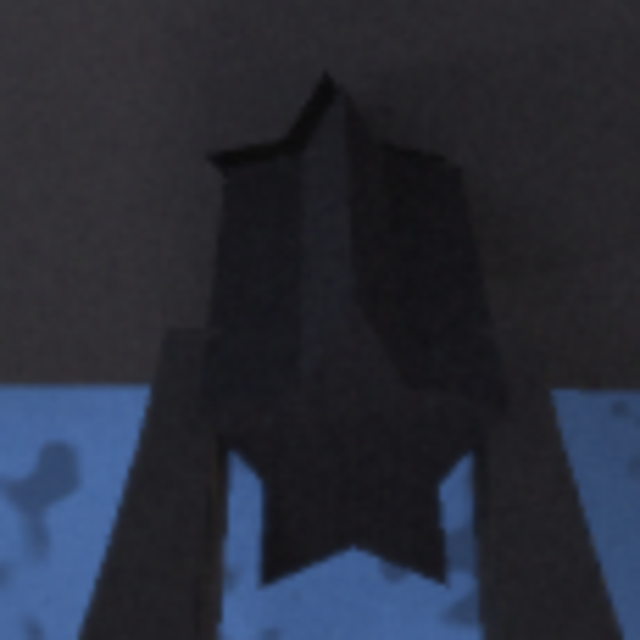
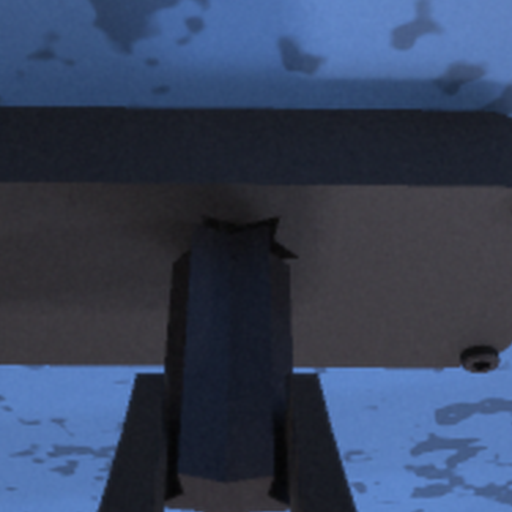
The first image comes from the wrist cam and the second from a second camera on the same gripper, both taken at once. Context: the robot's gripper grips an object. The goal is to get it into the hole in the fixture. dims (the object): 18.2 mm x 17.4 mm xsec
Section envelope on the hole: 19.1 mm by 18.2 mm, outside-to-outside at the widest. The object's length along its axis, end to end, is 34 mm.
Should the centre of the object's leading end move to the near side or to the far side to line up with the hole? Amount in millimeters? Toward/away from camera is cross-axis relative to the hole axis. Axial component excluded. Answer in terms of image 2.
0 mm

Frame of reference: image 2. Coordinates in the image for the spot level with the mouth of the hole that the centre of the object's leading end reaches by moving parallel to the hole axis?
(230, 245)

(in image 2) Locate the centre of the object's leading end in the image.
(230, 253)

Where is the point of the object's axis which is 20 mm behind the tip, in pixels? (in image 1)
(348, 336)

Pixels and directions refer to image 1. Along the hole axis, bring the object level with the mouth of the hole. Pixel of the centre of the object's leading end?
(343, 197)

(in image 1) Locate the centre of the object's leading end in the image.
(343, 205)

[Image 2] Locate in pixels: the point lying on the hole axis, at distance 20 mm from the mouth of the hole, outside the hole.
(241, 373)

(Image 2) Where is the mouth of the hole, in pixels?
(240, 246)

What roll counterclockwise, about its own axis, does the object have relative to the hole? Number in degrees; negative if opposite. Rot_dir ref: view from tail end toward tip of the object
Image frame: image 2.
1

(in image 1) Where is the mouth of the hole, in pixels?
(325, 194)

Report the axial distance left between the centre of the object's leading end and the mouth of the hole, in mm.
1

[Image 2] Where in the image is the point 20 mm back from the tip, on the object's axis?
(228, 384)

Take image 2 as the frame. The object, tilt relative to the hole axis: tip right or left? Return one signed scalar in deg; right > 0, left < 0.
1
